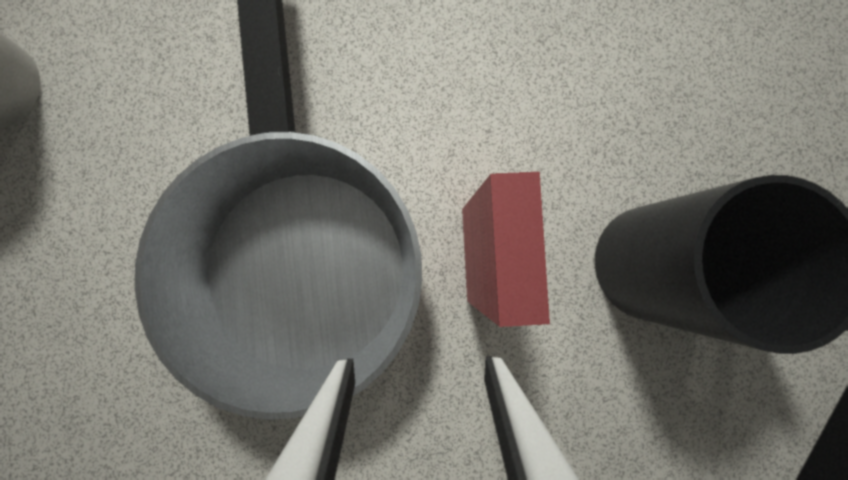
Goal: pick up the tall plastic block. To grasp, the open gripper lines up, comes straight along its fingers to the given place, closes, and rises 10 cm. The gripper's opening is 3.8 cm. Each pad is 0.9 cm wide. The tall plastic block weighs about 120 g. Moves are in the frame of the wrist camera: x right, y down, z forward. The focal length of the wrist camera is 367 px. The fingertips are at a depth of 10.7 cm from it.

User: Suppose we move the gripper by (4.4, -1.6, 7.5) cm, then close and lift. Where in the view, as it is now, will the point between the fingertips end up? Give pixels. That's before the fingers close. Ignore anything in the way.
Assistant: (510, 284)

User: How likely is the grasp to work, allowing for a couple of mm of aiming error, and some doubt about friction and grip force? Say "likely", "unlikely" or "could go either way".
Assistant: likely
